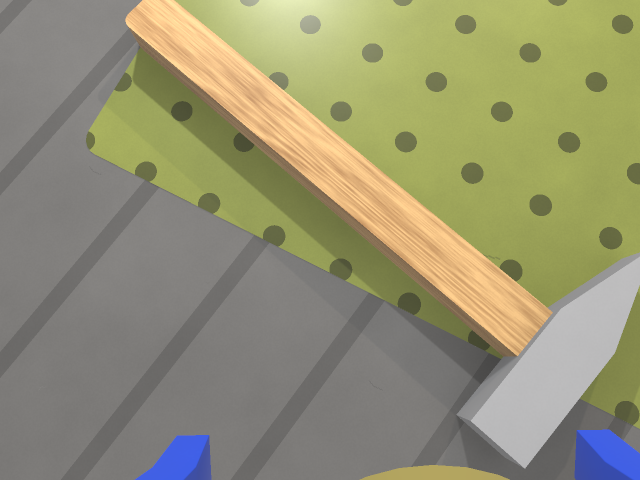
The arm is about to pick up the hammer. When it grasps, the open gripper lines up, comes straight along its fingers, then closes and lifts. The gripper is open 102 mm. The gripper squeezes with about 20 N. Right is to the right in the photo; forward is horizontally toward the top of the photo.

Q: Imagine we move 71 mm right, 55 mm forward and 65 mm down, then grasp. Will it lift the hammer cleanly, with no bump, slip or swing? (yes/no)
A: no
